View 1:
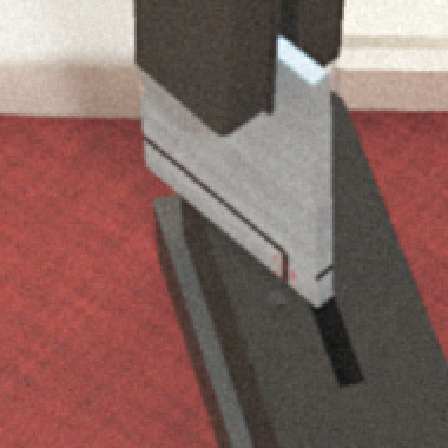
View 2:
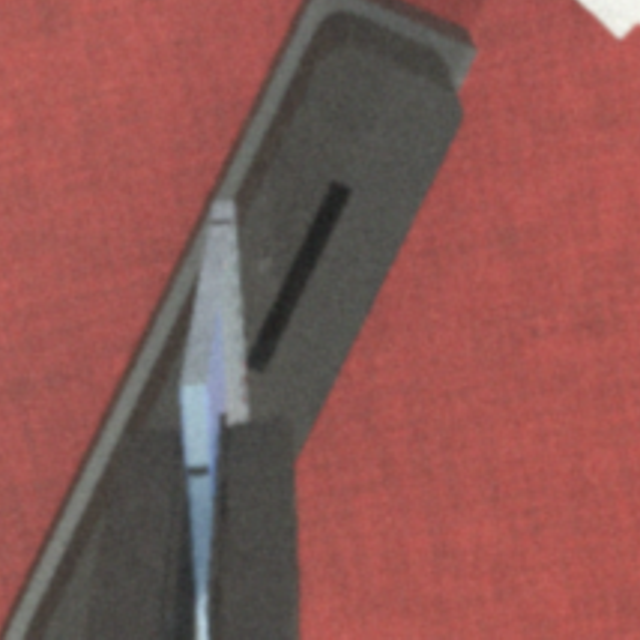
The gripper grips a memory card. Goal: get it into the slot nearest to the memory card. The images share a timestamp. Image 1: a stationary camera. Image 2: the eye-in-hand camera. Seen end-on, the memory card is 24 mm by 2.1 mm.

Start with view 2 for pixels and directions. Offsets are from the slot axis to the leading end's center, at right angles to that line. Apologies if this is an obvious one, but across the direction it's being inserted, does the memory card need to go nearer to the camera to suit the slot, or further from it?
further
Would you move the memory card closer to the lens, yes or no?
No
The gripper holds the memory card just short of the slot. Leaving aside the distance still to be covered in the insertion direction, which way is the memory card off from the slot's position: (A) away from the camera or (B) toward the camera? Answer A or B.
B
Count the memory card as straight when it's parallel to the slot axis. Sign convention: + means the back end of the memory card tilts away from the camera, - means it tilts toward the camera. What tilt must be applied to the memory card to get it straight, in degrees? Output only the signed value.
-2
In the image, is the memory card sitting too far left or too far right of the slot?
Left
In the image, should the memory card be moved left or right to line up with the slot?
Right
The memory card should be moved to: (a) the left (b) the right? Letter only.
b
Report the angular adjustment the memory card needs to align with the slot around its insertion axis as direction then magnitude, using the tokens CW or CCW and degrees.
CW 28
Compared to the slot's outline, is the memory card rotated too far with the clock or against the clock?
against
